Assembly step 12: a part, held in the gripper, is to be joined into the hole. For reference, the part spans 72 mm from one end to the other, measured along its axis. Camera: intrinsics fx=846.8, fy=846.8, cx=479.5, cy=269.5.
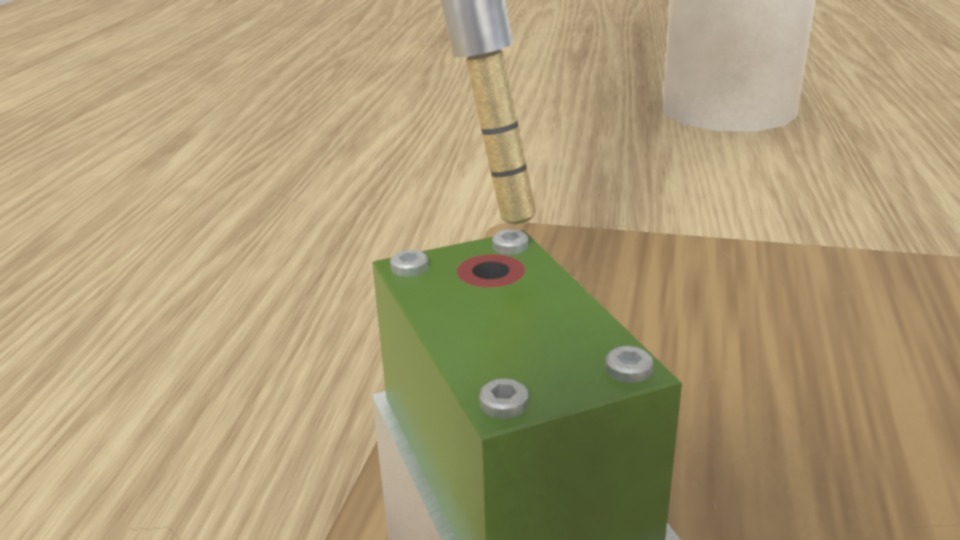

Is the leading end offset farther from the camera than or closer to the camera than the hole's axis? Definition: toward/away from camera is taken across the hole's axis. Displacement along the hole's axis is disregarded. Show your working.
Leading end at (519, 219), hole at (490, 270)
Gap along the axis ≈ 7.9 mm
Pushed straight in, it lands at (519, 259)
Its miss has a component of 10.9 px farther from the camera
Scale that way ≈ 2.67 px/mm
Offset = 10.9 / 2.67 = 4.1 mm
Answer: Farther

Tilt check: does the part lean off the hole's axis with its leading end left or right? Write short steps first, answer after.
Leading end at (519, 219)
30 mm back along its center line: (483, 49)
If it were straight, that would be at (518, 50)
The difference has a component of 35.2 px left
At about 6.18 px/mm, that's 35.2 / 6.18 = 5.7 mm
Its upper end leans asin(5.7 / 30) = 11° that way, so its leading end points right
Answer: Right

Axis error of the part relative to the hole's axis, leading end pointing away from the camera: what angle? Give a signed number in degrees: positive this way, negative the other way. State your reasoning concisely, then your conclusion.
If it were straight, the part would be seen about 64° from end-on
It's seen about 72° from end-on
Its upper end leans 72 - 64 = 8° farther from the camera, so its leading end points closer to the camera
Answer: -8

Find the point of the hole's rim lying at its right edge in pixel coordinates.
(509, 270)

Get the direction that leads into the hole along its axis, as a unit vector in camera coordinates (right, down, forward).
[0.03, 0.87, 0.48]

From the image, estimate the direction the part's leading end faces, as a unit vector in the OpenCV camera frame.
[0.22, 0.91, 0.35]

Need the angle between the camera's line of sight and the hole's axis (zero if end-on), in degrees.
61
